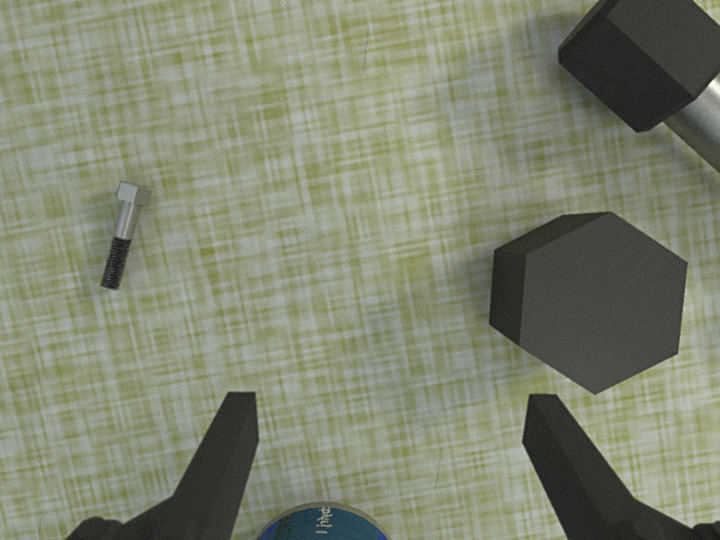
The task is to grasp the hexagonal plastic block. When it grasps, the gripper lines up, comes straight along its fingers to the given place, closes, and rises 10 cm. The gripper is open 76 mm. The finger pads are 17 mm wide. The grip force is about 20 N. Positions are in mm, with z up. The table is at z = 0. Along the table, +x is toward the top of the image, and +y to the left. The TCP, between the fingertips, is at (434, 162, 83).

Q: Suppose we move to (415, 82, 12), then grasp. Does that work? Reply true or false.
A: false

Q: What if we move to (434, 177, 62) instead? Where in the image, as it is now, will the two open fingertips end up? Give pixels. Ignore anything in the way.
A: (224, 392) and (457, 394)

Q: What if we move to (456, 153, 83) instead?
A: (290, 339) and (561, 341)

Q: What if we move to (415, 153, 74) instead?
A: (296, 465) and (544, 466)

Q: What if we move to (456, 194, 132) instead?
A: (16, 408) and (445, 411)

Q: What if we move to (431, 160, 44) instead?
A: (286, 384) and (493, 386)

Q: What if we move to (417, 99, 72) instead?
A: (470, 454) and (714, 456)

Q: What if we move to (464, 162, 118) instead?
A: (218, 342) and (589, 345)
